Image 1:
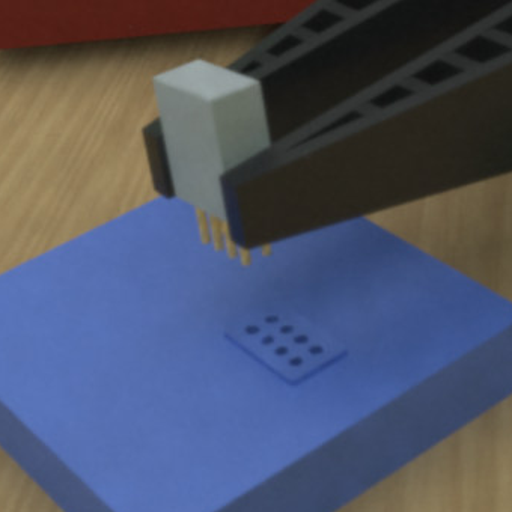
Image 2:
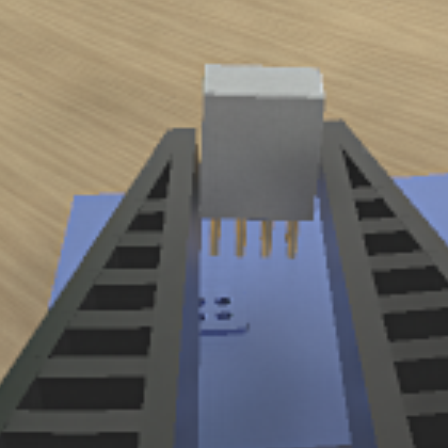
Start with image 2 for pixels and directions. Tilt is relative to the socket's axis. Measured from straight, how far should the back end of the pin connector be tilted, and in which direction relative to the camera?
3°, away from the camera
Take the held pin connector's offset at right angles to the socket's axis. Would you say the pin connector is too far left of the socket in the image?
No
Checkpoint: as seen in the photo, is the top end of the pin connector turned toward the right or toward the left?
right
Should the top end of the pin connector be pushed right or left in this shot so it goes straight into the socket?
Left.
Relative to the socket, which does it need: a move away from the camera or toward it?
away
